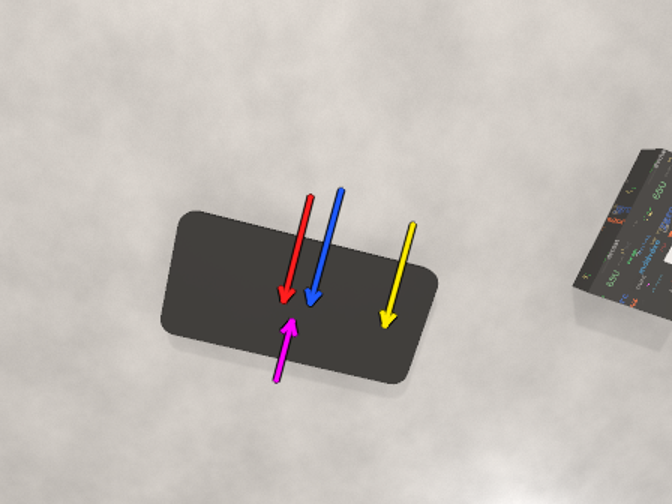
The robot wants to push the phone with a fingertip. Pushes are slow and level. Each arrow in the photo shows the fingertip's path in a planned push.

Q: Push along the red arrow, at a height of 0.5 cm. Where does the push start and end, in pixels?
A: From (310, 196) to (283, 301)

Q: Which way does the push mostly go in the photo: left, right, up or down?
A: down

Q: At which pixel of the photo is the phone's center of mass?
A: (297, 300)

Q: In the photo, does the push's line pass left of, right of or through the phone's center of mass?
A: Left of it

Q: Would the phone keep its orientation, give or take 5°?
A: No
